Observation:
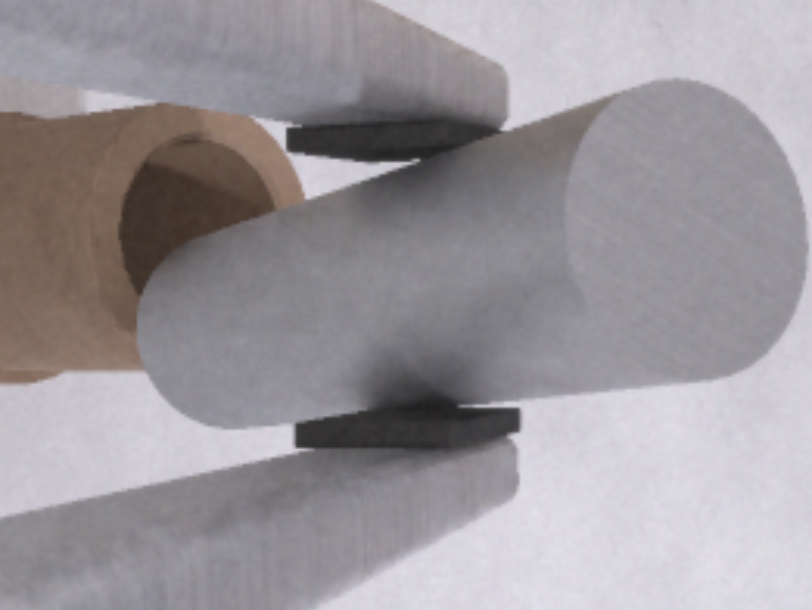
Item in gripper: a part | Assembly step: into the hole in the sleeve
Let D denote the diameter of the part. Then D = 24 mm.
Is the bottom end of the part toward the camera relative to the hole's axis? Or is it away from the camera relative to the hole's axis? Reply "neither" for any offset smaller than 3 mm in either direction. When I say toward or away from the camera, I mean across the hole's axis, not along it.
toward

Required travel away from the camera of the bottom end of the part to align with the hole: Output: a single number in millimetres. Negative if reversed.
5.2

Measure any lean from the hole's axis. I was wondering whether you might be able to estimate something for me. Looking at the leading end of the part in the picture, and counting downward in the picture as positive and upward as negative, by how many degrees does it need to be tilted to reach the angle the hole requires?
-5°

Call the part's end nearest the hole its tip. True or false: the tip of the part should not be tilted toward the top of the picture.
False

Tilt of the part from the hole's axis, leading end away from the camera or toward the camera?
away

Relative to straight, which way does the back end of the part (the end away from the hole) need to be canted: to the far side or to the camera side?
Far side

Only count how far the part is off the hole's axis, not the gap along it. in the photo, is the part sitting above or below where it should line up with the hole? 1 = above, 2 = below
2

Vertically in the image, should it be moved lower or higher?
Higher

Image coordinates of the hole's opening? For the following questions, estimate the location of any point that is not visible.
[207, 235]

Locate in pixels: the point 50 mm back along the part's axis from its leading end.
[433, 286]

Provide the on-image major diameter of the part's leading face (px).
197 px

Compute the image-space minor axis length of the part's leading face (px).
187 px

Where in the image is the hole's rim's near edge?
[124, 236]

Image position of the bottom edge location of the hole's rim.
[211, 332]

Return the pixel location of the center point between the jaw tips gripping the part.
[444, 284]

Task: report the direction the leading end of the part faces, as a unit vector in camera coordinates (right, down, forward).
[-0.60, 0.11, 0.79]

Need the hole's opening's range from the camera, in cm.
22.6 cm

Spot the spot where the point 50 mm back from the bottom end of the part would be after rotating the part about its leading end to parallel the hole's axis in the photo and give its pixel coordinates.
[542, 326]

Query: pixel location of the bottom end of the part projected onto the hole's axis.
[263, 231]

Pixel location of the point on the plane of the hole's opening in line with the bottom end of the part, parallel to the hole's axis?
[177, 331]
